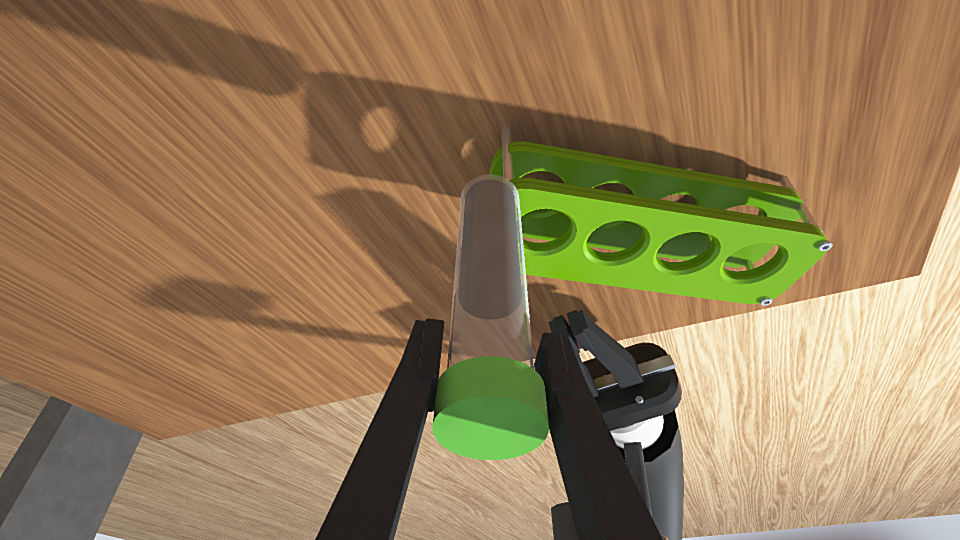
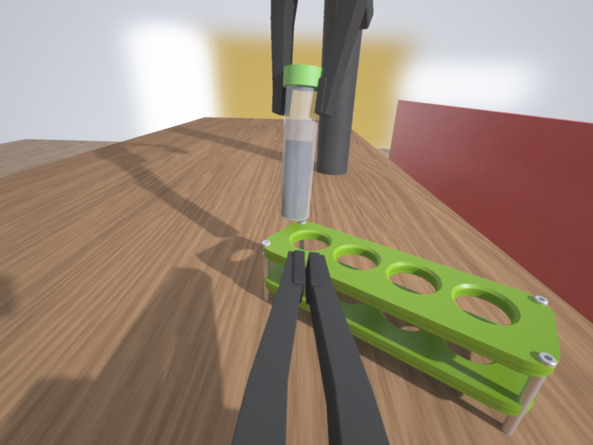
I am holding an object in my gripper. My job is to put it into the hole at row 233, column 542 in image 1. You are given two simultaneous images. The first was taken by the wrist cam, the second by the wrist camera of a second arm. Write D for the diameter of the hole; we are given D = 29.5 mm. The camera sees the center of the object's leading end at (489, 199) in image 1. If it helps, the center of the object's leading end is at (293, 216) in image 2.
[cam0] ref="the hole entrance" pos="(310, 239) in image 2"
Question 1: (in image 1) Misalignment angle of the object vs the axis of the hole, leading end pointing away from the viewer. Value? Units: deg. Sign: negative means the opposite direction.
+8.7

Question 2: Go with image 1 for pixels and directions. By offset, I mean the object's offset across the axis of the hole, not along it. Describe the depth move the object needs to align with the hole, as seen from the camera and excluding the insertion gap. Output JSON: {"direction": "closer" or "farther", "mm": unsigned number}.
{"direction": "farther", "mm": 27.6}

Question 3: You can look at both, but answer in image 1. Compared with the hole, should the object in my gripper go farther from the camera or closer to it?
It should go farther from the camera.

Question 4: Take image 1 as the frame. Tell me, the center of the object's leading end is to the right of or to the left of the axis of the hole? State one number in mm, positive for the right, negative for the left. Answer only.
-23.7
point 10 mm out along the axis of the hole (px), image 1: (544, 248)
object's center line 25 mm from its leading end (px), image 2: (295, 188)
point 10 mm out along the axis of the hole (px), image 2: (311, 227)
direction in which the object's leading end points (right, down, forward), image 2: [-0.08, 0.95, 0.29]
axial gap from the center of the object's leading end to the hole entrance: 3.2 mm
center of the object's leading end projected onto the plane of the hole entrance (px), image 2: (293, 220)
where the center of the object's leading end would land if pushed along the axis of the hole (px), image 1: (489, 194)
